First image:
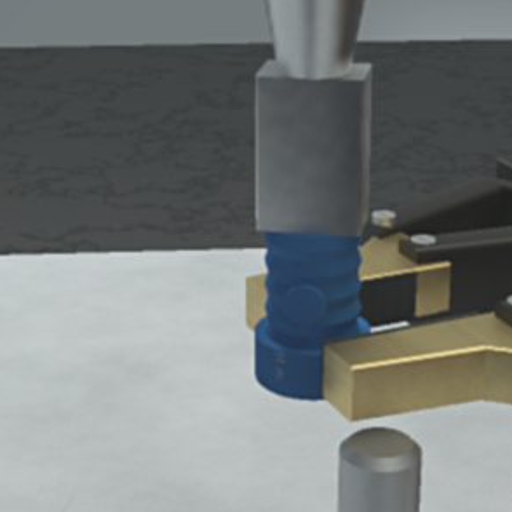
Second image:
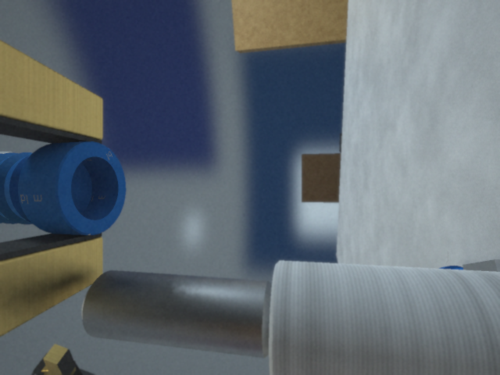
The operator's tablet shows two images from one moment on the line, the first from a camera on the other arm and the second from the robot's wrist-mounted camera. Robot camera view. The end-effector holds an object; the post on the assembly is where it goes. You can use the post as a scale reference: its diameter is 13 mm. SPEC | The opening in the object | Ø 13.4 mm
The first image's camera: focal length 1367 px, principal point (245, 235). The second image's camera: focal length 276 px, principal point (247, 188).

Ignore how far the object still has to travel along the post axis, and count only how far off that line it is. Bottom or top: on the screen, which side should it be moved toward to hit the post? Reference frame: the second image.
bottom
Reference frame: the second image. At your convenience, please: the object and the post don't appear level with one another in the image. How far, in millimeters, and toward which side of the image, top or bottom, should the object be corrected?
Toward the bottom, 23.3 mm
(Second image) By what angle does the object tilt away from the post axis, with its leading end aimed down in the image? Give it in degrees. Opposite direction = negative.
0
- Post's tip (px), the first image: (380, 442)
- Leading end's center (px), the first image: (312, 375)
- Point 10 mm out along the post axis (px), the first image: (383, 384)
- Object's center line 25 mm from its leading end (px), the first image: (313, 237)
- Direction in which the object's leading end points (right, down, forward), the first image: [0.01, 0.94, 0.35]
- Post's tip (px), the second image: (100, 301)
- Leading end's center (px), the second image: (97, 188)
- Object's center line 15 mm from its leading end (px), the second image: (39, 188)
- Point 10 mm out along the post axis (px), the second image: (60, 298)
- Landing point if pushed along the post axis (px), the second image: (100, 188)
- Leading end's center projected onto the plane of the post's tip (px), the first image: (312, 379)
